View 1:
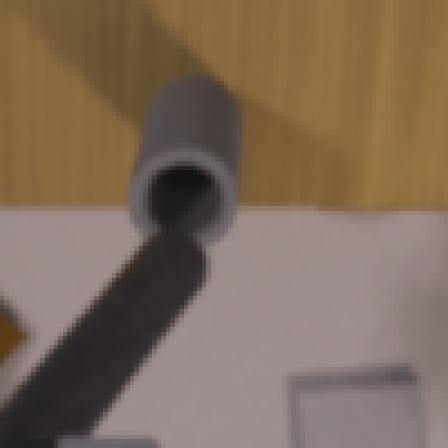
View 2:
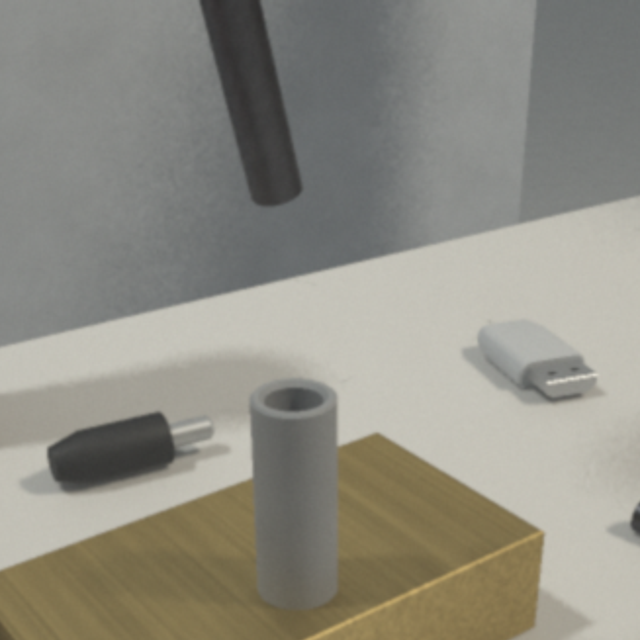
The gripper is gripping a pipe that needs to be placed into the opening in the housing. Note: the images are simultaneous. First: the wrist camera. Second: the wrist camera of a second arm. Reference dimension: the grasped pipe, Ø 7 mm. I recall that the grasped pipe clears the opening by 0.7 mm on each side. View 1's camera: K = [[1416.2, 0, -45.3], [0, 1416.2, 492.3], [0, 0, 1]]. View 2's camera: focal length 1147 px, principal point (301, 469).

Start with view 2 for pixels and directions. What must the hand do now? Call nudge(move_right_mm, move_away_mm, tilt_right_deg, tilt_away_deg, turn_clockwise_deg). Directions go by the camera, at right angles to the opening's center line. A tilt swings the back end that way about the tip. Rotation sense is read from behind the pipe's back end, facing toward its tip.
nudge(1.6, -2.9, 11, 13, 0)
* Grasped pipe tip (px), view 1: (173, 264)
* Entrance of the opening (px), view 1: (182, 202)
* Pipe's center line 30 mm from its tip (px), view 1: (46, 420)
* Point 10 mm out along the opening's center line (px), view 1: (178, 232)
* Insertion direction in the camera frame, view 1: [0.18, -0.50, 0.85]
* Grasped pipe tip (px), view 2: (276, 191)
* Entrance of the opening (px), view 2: (293, 395)
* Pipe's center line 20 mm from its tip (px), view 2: (240, 45)
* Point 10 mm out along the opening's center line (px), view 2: (292, 330)
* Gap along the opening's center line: 28 mm
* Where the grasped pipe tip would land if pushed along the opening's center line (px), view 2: (282, 387)
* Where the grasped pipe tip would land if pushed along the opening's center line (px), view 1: (186, 173)
